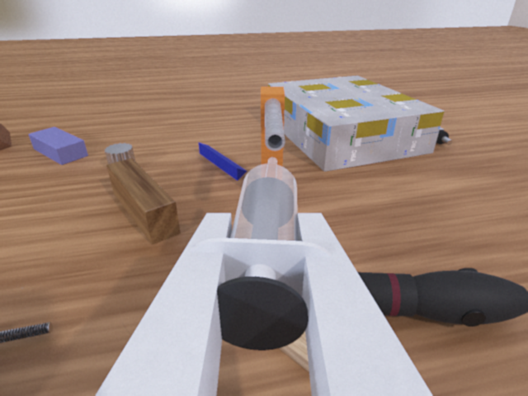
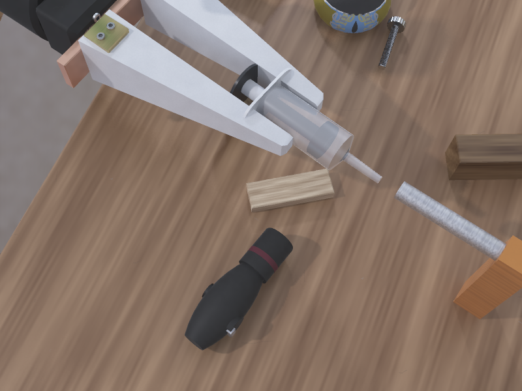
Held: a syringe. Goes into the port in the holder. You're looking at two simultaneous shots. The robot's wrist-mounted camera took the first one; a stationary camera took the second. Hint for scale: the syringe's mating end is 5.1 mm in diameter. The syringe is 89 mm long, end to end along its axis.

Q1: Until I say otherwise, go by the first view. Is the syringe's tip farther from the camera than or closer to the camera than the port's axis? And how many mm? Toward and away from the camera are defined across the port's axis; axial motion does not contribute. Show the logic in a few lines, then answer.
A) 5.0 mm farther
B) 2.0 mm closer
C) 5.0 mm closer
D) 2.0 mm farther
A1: The first view: tip at (272, 161), port at (275, 141)
The second view: tip at (379, 180), port at (399, 189)
Let g be the gap along the axis, d the offset away from the first view's camera, and s the offset to the right in the first view
s ≈ -1.7 mm
In the first view it looks 8.9 mm out along the axis: 0.39 g + 0.92 d + 0.01 s = 8.9
In the second view it looks 10.7 mm out along the axis: 1.0 g - 0.05 d + 0.03 s = 10.7
Solving: g = 11.0 mm, d = 5.0 mm
Final answer: A
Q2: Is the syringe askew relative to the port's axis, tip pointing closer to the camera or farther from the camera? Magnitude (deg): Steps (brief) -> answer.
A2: Tip at (272, 161)
50 mm back along its center line: (265, 225)
If it were straight, that would be at (275, 224)
The difference has a component of 0.4 px farther from the camera
At about 2.34 px/mm, that's 0.4 / 2.34 = 0.2 mm
Its rear end leans asin(0.2 / 50) = 0° that way
Final answer: 0°
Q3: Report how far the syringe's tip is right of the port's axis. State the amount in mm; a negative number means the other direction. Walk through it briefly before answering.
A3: Tip at (272, 161), port at (275, 141)
Gap along the axis ≈ 11.0 mm
Pushed straight in, it lands at (272, 151)
Its miss has a component of 3.5 px left
Scale that way ≈ 2.05 px/mm
Offset = 3.5 / 2.05 = 1.7 mm
Final answer: -1.7
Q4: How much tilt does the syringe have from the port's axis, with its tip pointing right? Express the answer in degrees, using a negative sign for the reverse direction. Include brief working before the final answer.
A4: Tip at (272, 161)
50 mm back along its center line: (265, 225)
If it were straight, that would be at (275, 224)
The difference has a component of 9.8 px left
At about 2.89 px/mm, that's 9.8 / 2.89 = 3.4 mm
Its rear end leans asin(3.4 / 50) = 4° that way, so its tip points right
Final answer: 4
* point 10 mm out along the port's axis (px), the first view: (275, 150)
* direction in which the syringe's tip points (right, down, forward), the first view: [0.07, -0.53, 0.84]
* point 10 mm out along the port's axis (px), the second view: (382, 178)
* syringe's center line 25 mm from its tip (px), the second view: (340, 152)
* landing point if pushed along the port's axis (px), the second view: (398, 191)
